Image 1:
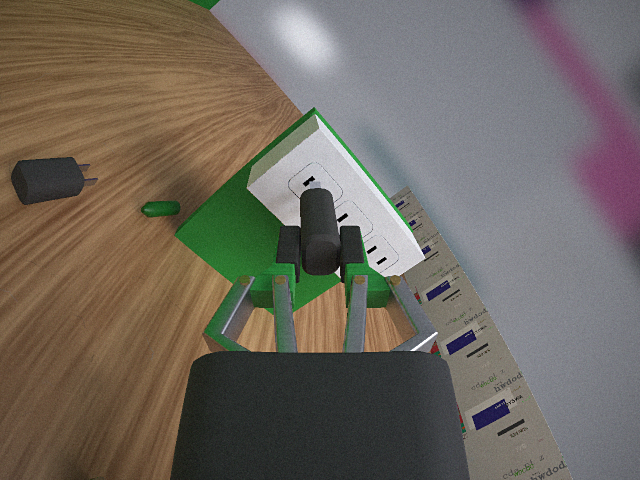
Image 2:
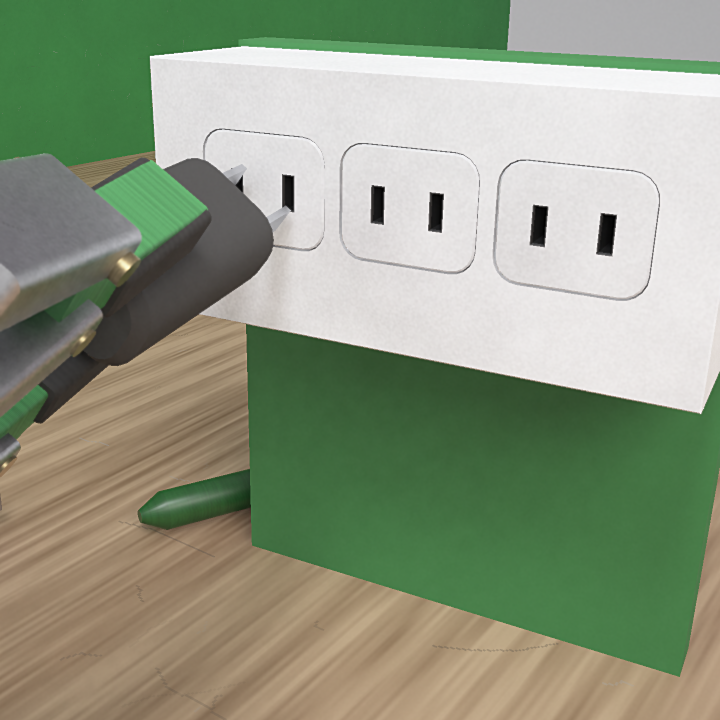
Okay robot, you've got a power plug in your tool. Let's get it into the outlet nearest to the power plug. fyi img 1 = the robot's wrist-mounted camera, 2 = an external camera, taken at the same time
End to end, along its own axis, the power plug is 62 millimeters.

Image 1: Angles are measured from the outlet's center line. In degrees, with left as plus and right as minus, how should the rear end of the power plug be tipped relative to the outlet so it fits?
-2°
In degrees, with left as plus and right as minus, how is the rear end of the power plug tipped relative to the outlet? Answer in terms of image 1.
+2°
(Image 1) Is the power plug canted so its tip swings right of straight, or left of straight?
Right
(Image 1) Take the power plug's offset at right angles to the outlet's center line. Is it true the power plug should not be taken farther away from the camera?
Yes
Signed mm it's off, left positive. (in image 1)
0.7 mm
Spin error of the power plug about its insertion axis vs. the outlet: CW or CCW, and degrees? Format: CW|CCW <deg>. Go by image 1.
CW 39
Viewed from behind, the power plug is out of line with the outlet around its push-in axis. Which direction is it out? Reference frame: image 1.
Clockwise
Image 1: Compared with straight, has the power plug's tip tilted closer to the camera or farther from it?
Closer to the camera.
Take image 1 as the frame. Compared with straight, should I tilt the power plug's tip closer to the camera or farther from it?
Farther from the camera.
